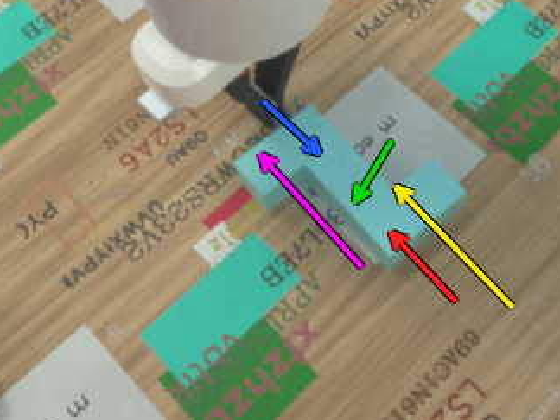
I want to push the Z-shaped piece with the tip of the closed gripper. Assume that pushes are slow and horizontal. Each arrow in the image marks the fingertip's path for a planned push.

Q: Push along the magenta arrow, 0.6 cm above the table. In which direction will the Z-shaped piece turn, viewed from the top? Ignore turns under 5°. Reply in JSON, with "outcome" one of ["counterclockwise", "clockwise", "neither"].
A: {"outcome": "clockwise"}
